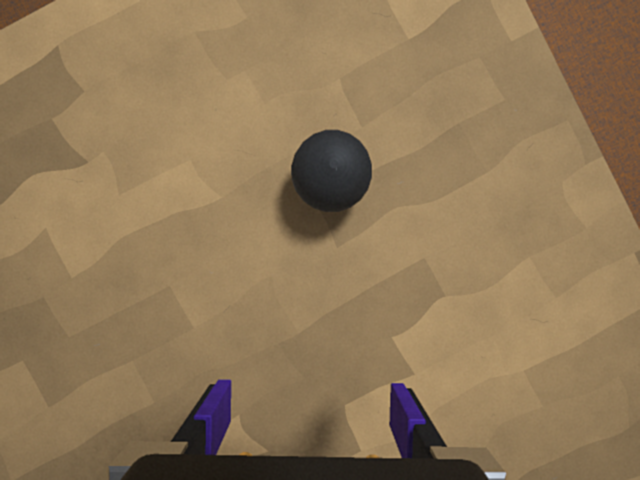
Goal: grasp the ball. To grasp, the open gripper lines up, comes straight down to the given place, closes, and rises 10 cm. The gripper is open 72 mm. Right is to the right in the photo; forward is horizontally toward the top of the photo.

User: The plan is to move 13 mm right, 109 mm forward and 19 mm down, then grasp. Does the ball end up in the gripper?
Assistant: No.

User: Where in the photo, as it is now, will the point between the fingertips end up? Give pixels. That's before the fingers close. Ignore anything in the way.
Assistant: (337, 169)
